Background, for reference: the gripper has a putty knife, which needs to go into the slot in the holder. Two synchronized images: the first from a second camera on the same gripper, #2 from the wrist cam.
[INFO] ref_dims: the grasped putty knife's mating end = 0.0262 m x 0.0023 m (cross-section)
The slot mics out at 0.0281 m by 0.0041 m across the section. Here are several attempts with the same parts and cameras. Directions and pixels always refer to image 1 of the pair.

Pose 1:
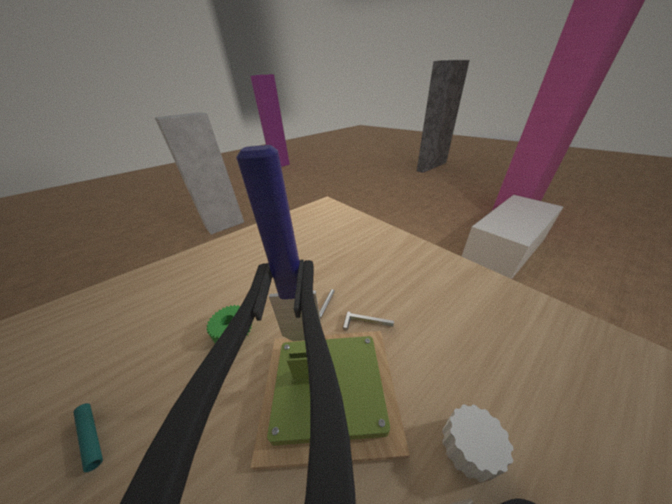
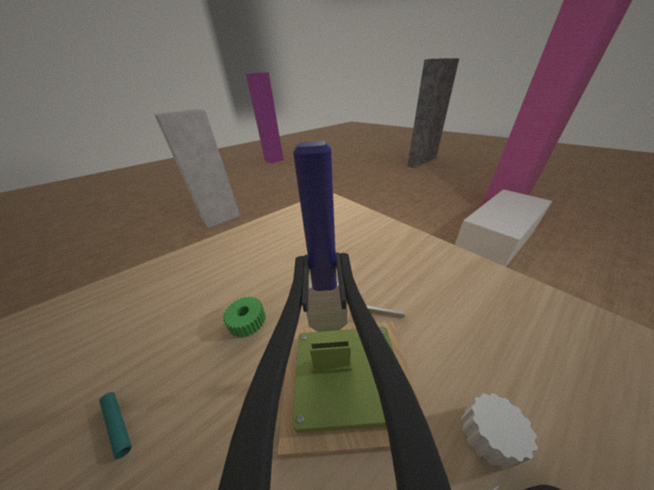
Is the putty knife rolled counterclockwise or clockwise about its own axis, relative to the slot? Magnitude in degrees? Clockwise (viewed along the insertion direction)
0°
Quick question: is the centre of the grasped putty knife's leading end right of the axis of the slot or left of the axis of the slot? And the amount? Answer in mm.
0.0 mm
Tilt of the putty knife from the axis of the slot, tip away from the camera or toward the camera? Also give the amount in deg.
0°
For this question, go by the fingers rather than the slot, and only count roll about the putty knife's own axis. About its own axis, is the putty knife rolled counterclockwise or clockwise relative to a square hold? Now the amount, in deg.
0°
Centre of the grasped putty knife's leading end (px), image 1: x=303, y=339
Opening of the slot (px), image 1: x=307, y=354
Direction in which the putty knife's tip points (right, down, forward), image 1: [0.06, 0.80, 0.60]

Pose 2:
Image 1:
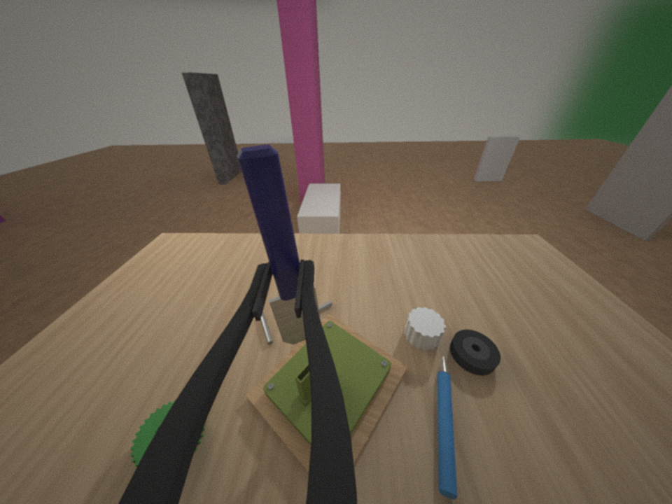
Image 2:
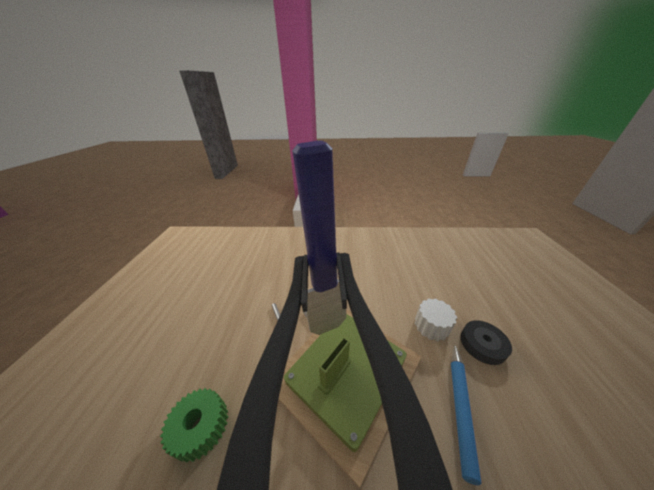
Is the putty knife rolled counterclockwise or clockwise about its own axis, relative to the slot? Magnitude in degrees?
28° clockwise
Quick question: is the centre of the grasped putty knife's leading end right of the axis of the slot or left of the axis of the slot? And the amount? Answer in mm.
3.4 mm left
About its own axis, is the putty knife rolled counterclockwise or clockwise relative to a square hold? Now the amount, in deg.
20° counterclockwise
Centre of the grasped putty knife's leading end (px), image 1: x=304, y=339
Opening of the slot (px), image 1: x=312, y=363
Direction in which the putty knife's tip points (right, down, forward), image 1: [0.06, 0.80, 0.60]

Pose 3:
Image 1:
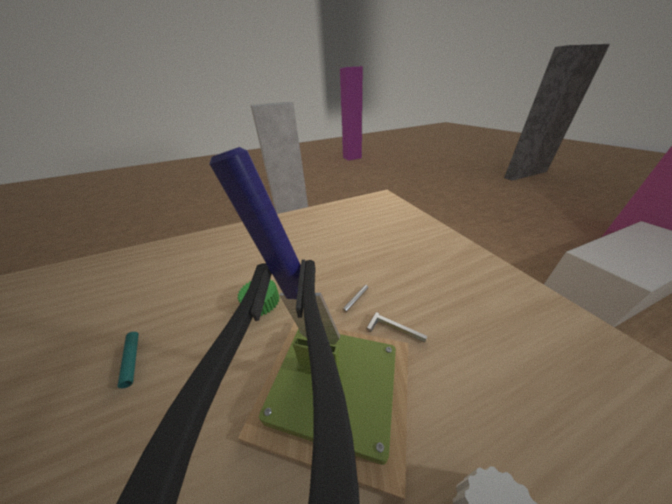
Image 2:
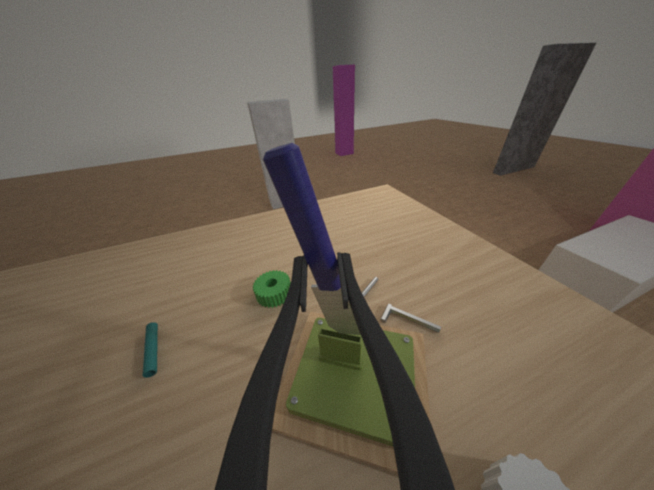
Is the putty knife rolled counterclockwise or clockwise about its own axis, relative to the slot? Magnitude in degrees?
1° clockwise
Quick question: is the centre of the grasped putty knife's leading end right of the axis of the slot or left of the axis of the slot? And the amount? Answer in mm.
6.6 mm right
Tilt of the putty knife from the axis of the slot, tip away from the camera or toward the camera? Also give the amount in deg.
7° toward
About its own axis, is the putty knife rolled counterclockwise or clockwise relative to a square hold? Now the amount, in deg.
20° clockwise
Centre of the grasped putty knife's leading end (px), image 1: x=324, y=343
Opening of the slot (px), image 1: x=315, y=345
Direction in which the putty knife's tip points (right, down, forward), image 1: [0.28, 0.81, 0.52]

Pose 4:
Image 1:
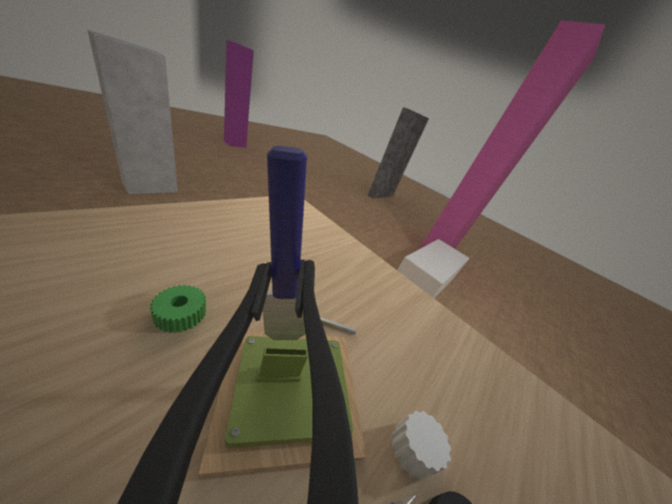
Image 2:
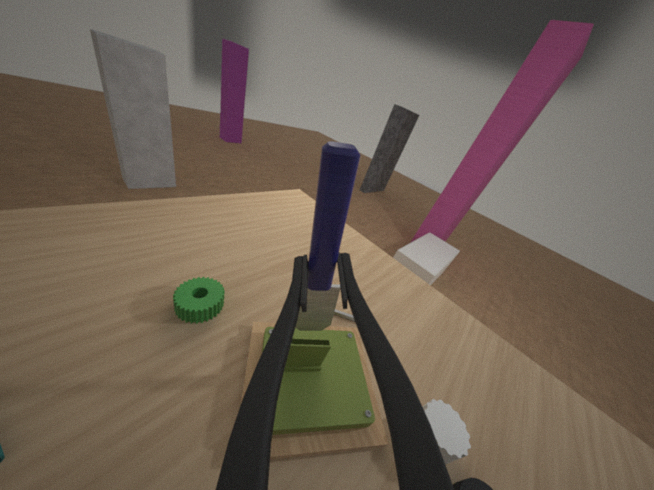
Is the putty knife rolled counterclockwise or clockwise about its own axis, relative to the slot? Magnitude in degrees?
3° clockwise
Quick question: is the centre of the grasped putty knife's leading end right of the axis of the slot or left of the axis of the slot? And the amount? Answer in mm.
3.4 mm left
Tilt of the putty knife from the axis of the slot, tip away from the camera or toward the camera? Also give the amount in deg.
3° away
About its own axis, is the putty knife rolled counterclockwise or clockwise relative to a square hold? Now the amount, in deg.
2° counterclockwise
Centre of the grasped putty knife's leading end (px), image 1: x=285, y=339
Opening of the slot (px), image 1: x=286, y=351
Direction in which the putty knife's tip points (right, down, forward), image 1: [-0.14, 0.79, 0.59]
